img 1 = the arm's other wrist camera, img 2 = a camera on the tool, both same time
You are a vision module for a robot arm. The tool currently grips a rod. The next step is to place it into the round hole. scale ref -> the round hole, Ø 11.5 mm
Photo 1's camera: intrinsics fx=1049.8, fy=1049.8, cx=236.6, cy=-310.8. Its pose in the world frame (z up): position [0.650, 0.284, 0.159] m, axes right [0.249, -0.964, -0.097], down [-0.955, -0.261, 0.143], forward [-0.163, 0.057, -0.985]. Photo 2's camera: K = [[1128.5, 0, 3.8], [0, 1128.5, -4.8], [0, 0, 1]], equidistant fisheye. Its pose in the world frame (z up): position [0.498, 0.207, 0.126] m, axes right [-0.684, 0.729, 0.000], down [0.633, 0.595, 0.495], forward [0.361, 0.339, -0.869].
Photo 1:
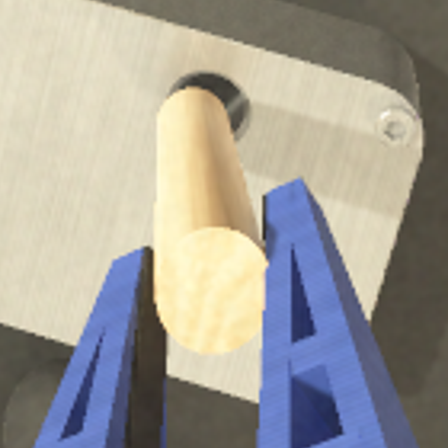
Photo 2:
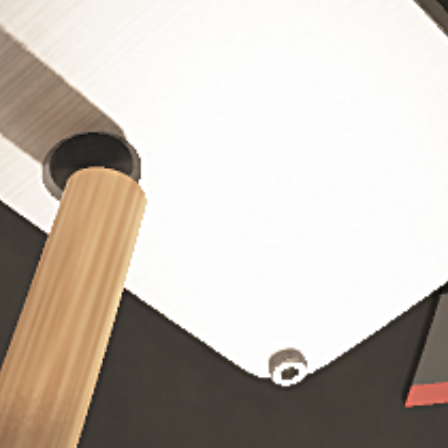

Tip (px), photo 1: (192, 125)
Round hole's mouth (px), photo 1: (208, 111)
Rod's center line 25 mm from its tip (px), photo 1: (198, 172)
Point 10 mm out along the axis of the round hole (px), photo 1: (199, 147)
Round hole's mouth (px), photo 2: (91, 171)
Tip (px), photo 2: (106, 195)
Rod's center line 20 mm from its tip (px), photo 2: (67, 317)
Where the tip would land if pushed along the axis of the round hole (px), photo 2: (104, 175)
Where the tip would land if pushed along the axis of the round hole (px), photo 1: (196, 111)
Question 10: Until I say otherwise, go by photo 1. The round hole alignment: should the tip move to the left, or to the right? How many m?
Right, 0.0018 m
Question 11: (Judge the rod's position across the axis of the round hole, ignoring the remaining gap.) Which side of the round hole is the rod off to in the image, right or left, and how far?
Left, 1.8 mm
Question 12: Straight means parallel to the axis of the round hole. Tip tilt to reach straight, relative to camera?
20° toward the camera.
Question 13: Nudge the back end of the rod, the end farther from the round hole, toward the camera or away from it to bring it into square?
Away from it
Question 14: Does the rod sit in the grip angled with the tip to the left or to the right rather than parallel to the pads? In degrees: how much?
Left, 17°
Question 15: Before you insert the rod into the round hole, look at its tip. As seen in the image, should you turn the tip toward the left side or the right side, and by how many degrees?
The right side, 5 degrees
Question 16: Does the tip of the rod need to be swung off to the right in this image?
Yes.
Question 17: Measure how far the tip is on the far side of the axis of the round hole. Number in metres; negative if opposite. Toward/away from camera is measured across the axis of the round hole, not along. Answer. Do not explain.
0.0005
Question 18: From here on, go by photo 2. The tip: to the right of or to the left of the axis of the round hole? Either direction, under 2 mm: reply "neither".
neither
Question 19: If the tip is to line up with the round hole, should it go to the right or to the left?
Left
